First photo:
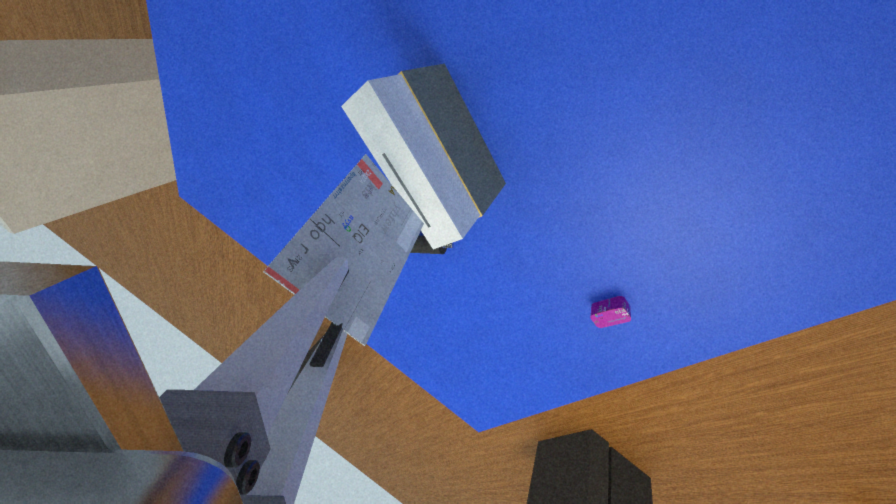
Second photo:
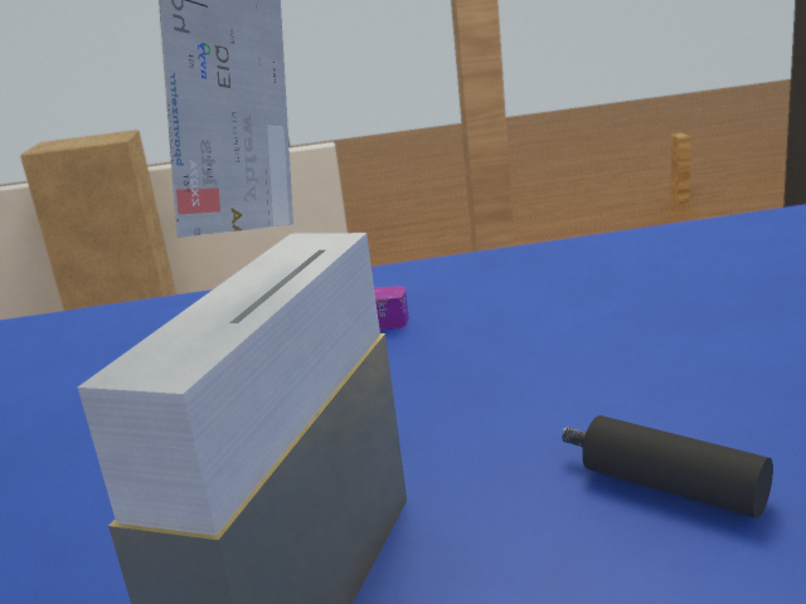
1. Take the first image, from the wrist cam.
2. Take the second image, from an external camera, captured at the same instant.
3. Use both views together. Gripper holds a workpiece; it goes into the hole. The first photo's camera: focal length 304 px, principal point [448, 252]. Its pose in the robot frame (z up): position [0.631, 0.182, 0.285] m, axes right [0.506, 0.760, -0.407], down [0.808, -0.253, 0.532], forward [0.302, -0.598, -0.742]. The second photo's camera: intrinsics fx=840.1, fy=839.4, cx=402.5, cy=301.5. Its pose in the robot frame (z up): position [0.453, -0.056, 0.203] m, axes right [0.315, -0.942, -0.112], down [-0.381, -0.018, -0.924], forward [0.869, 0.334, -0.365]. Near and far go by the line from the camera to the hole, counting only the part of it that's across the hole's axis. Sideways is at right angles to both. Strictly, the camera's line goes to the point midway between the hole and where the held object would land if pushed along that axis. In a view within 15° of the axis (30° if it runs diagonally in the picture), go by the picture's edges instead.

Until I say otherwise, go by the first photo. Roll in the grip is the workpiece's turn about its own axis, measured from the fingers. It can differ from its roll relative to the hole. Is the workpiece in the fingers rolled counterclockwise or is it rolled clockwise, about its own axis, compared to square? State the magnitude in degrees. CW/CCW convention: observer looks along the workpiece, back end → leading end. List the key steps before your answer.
Across its leading end, its midline runs from [367, 156] to [422, 222]
Square in the fingers, that would run from [388, 151] to [403, 223]
So it's rolled about 32° counterclockwise
So: counterclockwise, 32°
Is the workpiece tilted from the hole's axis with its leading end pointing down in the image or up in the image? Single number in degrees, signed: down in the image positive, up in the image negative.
-14
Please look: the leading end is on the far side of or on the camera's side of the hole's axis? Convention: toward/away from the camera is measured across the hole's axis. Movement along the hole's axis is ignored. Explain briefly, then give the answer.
The first photo: leading end at [396, 191], hole at [407, 191]
The second photo: leading end at [241, 230], hole at [283, 282]
Let g be the gap along the axis, d the offset away from the first photo's camera, and s the offset downward in the first photo
s ≈ -4.0 mm
In the first photo it looks 4.8 mm out along the axis: 0.64 g + 0.77 d + 0.01 s = 4.8
In the second photo it looks 15.5 mm out along the axis: 0.95 g - 0.13 d + 0.3 s = 15.5
Solving: g = 16.6 mm, d = -7.5 mm
So: camera's side
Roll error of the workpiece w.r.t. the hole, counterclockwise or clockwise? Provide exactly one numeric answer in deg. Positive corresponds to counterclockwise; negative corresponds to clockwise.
-3
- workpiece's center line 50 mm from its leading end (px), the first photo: [359, 250]
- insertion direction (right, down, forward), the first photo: [0.41, -0.53, 0.74]
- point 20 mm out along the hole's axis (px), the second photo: [270, 212]
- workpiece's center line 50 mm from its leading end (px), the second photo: [228, 36]
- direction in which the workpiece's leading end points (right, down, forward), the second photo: [0.04, 0.99, 0.14]
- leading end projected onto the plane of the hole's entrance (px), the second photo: [252, 288]
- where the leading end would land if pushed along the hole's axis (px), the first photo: [410, 181]
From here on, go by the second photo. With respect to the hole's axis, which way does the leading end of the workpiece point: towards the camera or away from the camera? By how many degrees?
towards, 13°
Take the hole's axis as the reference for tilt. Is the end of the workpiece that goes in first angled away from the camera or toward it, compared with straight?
toward
